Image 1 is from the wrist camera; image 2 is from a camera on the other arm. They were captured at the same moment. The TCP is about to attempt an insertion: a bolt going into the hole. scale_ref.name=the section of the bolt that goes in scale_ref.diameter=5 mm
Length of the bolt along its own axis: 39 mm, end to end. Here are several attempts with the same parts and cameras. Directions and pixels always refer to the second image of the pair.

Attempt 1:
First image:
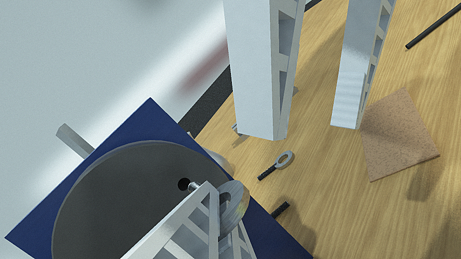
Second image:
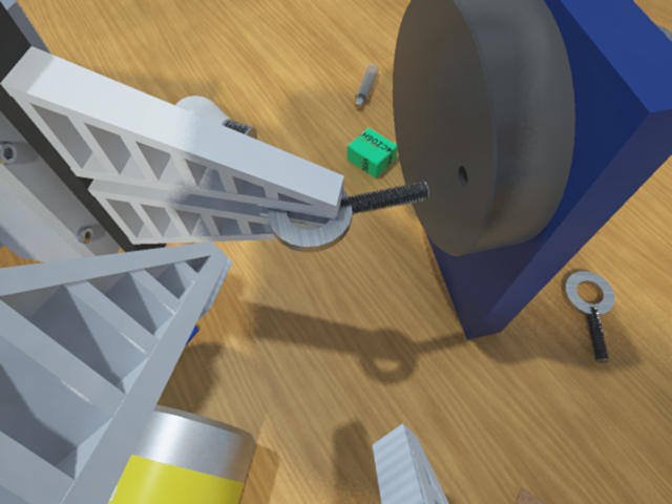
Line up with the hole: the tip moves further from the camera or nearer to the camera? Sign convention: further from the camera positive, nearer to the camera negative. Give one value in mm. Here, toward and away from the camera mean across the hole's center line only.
0.5
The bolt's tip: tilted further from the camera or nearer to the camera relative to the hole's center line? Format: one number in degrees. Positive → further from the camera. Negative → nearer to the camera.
-1
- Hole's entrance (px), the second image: (462, 176)

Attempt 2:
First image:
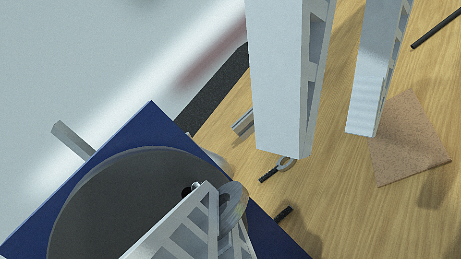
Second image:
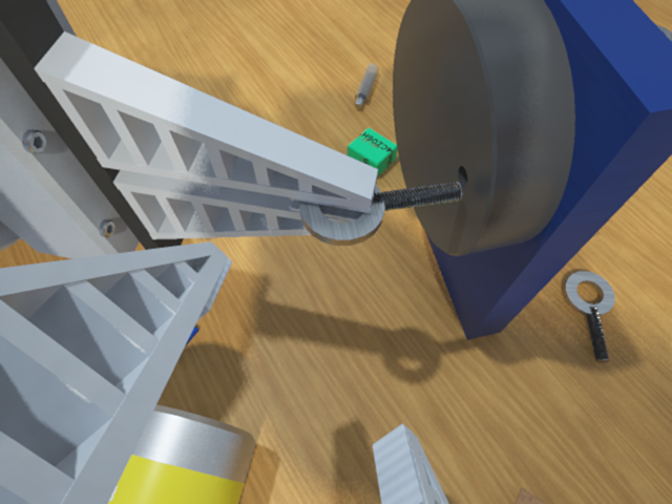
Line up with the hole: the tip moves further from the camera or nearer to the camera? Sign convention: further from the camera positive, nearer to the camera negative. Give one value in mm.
2.2
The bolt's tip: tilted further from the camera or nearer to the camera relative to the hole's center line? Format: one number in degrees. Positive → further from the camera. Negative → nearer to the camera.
0
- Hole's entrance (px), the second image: (462, 176)

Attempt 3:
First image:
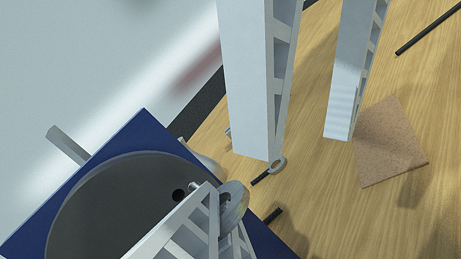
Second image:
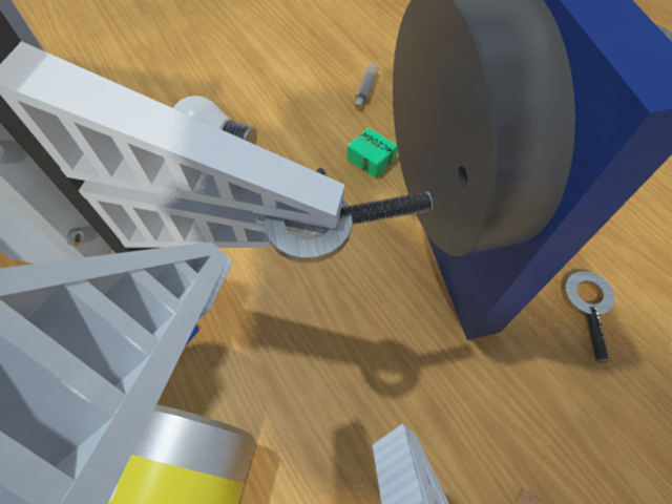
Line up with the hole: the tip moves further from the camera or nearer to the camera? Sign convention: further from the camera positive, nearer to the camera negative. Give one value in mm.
4.5
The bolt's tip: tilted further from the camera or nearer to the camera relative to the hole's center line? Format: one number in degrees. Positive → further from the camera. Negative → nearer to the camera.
-1
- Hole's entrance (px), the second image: (462, 176)
